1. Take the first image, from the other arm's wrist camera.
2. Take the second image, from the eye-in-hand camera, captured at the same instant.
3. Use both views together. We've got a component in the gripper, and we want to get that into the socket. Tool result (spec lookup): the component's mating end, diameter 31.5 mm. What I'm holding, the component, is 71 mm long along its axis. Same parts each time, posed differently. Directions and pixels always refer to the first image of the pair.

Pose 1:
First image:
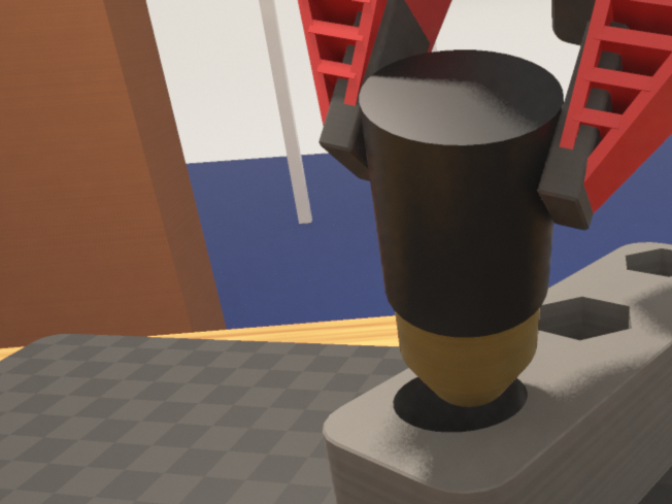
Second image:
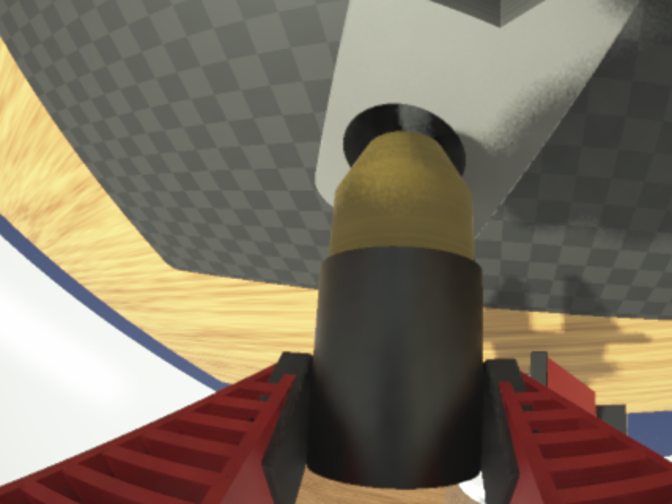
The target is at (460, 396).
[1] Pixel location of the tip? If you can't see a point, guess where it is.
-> (469, 377)

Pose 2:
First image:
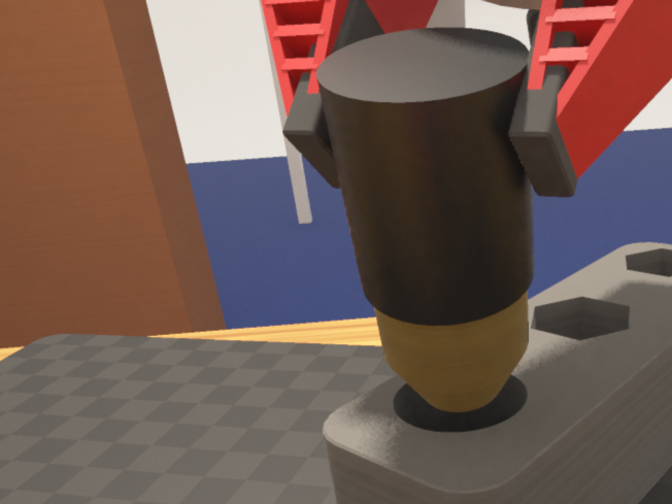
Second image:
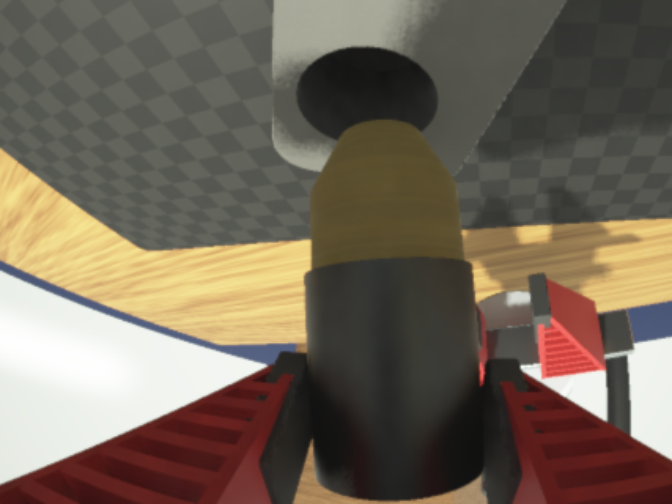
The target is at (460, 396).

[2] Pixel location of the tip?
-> (461, 383)

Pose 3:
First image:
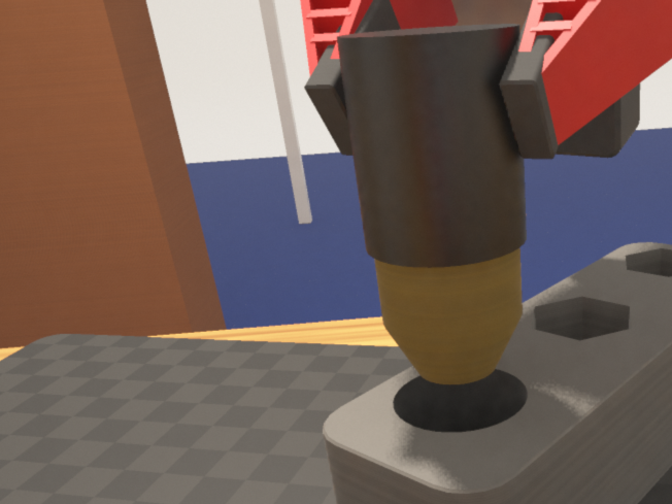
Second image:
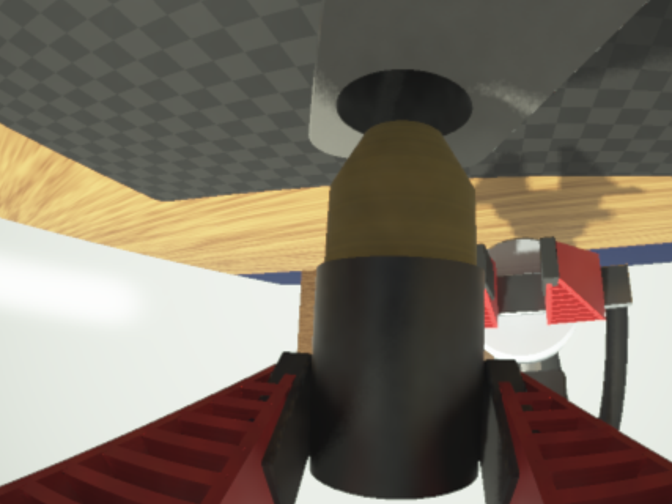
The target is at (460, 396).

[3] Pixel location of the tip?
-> (457, 365)

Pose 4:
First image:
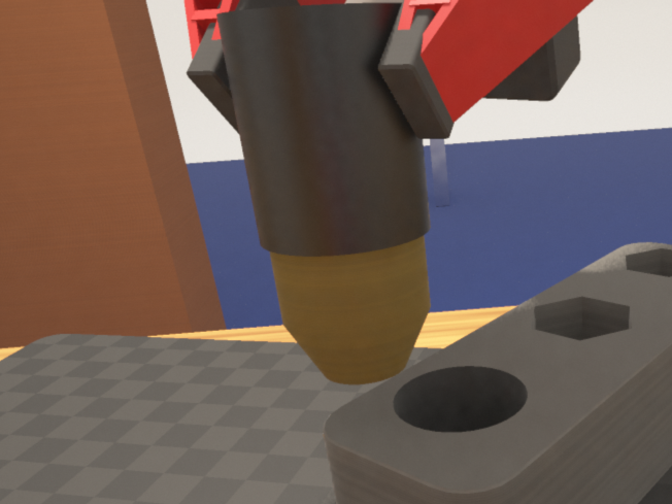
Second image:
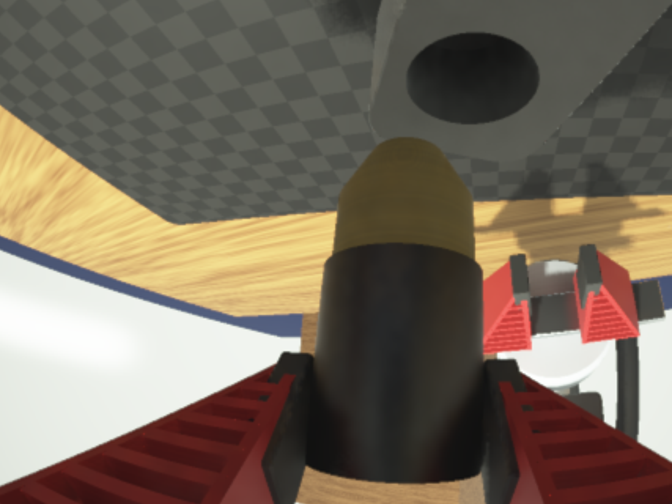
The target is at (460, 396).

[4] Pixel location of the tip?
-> (365, 366)

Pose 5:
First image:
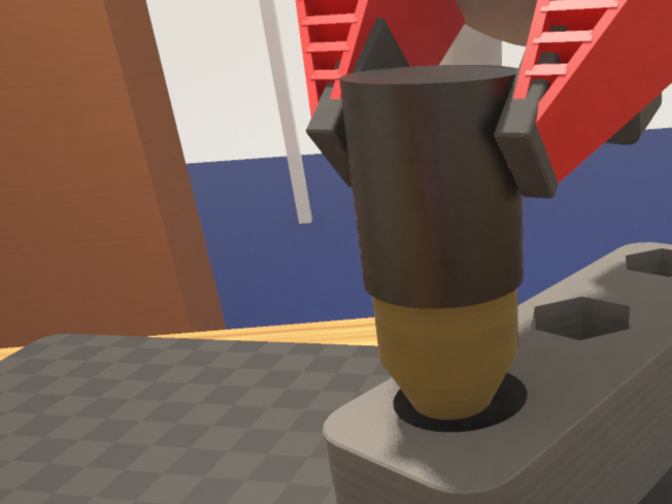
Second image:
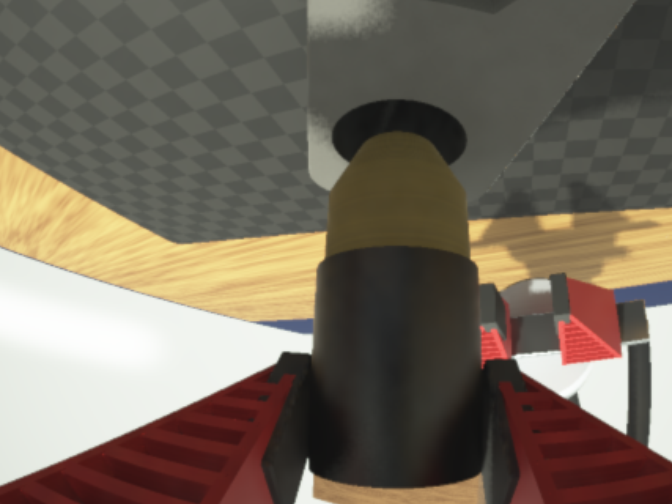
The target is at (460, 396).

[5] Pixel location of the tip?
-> (452, 399)

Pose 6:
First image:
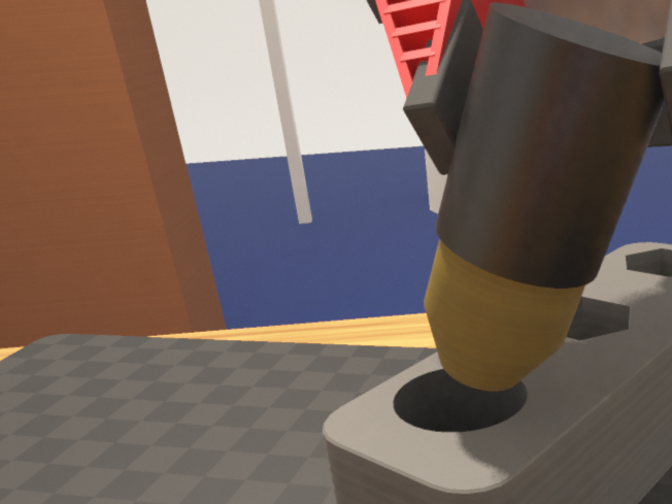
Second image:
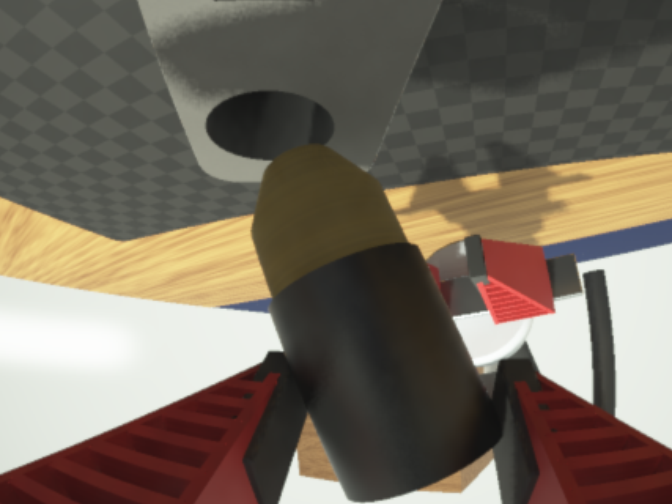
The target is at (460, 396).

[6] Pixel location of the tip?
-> (479, 366)
